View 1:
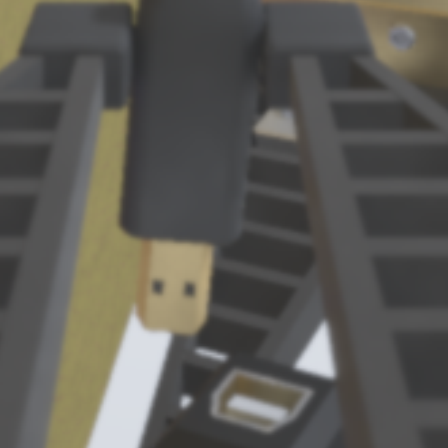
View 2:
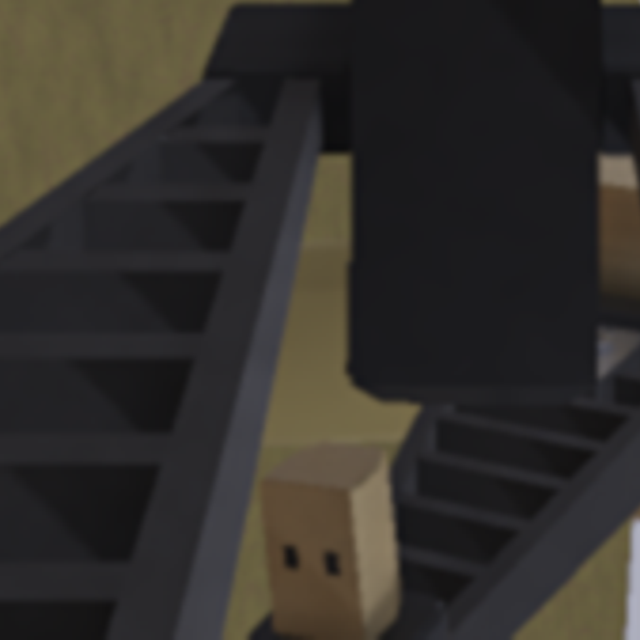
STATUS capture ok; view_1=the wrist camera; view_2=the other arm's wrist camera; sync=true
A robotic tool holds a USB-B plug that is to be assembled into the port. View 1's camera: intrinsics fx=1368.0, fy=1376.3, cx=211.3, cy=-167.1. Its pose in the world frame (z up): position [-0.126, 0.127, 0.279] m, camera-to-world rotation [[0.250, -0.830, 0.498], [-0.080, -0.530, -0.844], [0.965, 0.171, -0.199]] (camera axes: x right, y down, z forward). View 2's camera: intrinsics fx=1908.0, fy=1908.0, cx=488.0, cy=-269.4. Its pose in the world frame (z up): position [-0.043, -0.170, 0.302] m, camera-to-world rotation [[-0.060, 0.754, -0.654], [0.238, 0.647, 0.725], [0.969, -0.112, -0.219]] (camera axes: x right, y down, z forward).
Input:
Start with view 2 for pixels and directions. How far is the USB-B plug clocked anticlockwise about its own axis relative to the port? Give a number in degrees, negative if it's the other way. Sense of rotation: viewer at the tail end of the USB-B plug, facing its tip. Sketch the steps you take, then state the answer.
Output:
Across its tip, its midline runs from [284, 458] to [375, 469]
Matched to the port, that would run from [276, 468] to [382, 458]
So it's rolled about 27° anticlockwise
Final answer: 27
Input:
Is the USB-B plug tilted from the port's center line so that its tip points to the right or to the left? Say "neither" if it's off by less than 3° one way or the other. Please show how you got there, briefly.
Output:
Tip at [329, 463]
10 mm back along its center line: [342, 592]
If it were straight, that would be at [328, 593]
The difference has a component of 13.7 px to the right
At about 13.27 px/mm, that's 13.7 / 13.27 = 1.0 mm
Its tail end leans asin(1.0 / 10) = 6° that way, so its tip points to the left
Final answer: Left
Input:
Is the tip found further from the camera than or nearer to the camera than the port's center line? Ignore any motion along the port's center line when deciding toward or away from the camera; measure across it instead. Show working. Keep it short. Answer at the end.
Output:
View 2: tip at [329, 463], port at [470, 361]
View 1: tip at [169, 315], port at [257, 401]
Let g be the gap along the axis, d the offset away from view 2's camera, and s the offset to the right in view 2
s ≈ -10.6 mm
In view 2 it looks 7.3 mm out along the axis: 0.93 g - 0.36 d - 0.01 s = 7.3
In view 1 it looks -10.0 mm across the axis (right is positive): -0.44 d + 0.9 s = -10.0
Solving: g = 8.1 mm, d = 1.0 mm
Final answer: Further
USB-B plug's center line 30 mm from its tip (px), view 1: [194, 69]
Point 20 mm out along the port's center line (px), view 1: [259, 234]
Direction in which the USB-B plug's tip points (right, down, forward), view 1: [-0.09, 0.97, 0.23]
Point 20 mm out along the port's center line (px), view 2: [469, 623]
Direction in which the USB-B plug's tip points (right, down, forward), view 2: [-0.10, -0.99, -0.05]
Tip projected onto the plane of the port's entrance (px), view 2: [329, 357]
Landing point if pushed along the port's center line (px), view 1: [170, 380]
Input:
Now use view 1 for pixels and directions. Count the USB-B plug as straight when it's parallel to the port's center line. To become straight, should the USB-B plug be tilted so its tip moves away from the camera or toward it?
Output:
It should be tilted so its tip moves toward the camera.
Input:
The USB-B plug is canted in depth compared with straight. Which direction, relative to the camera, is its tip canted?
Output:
Away from the camera
